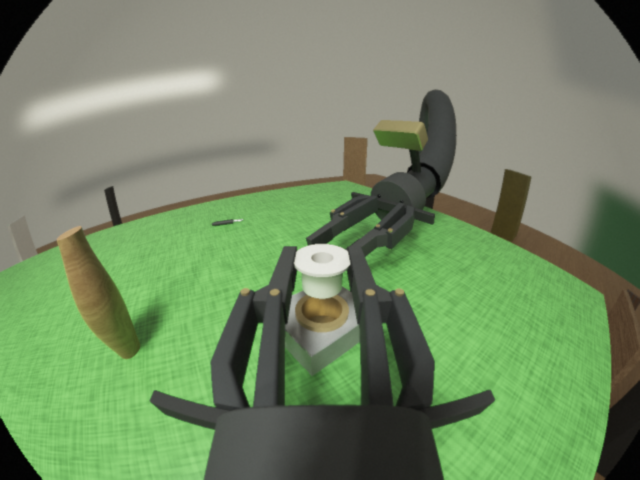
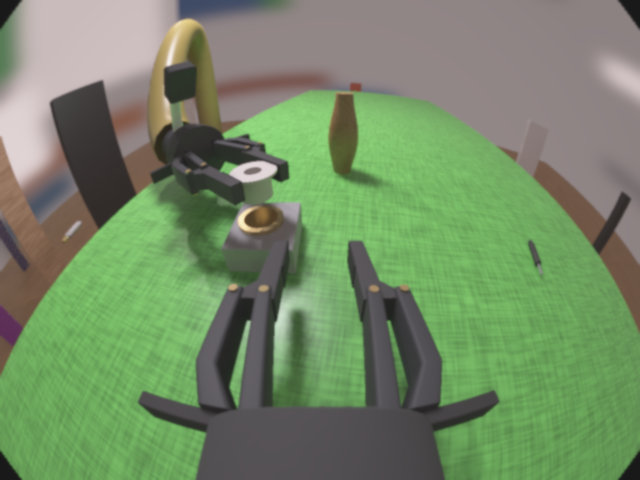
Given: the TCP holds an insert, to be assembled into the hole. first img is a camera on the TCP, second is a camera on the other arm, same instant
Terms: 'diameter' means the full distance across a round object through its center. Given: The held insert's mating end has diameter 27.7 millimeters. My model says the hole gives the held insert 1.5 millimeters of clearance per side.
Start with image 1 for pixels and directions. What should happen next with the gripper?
It's lined up and straight, so guide it straight in.
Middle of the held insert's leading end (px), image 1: [322, 285]
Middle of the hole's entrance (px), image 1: [321, 308]
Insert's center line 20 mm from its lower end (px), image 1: [322, 260]
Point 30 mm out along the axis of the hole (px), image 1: [322, 275]
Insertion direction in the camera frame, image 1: [-0.01, 0.89, 0.46]
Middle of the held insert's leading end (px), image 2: [256, 195]
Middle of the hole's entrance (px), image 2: [260, 217]
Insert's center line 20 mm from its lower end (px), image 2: [253, 173]
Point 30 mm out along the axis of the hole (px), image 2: [255, 186]
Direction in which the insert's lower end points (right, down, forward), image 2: [0.01, 0.75, 0.66]
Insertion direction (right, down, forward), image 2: [0.01, 0.75, 0.66]
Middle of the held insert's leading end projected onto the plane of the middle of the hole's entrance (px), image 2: [260, 217]
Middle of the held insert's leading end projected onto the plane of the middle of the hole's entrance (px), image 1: [321, 308]
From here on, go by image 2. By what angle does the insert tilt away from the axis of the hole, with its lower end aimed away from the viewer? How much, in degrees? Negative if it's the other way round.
0
